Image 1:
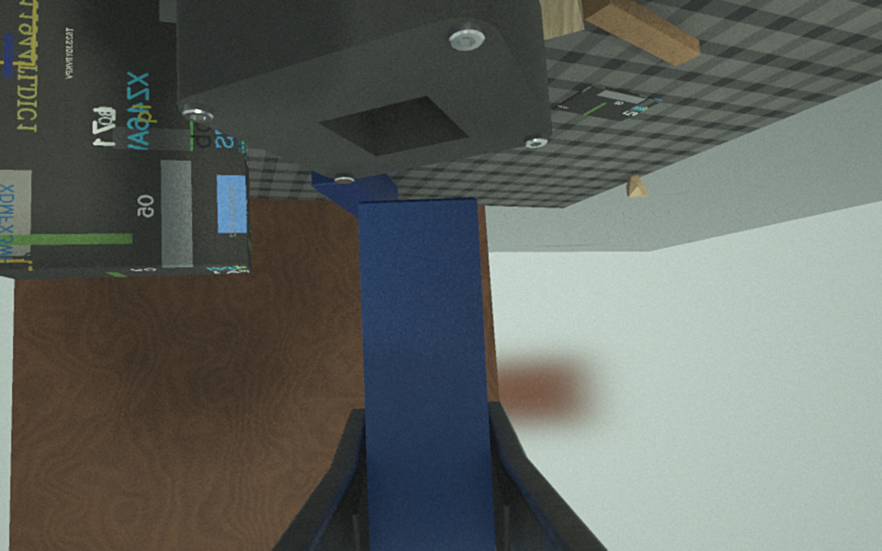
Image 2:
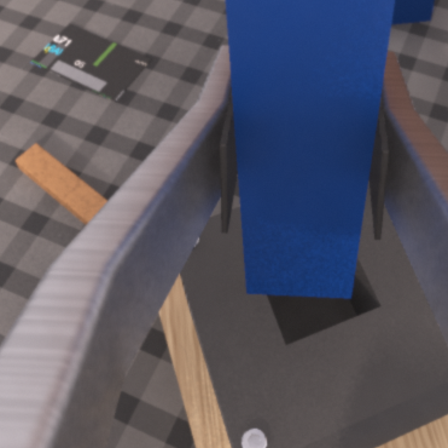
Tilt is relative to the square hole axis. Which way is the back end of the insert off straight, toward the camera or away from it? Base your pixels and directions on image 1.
Away from the camera, by 2°.

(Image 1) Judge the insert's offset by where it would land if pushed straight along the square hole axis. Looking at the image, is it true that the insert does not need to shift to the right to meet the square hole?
Yes

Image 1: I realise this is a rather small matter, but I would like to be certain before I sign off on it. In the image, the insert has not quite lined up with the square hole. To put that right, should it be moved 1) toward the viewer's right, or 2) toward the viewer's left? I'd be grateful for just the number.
2

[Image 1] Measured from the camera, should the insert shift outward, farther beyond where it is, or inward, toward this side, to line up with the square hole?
Outward

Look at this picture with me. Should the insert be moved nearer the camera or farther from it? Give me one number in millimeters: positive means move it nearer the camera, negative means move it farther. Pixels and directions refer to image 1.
-1.8 mm
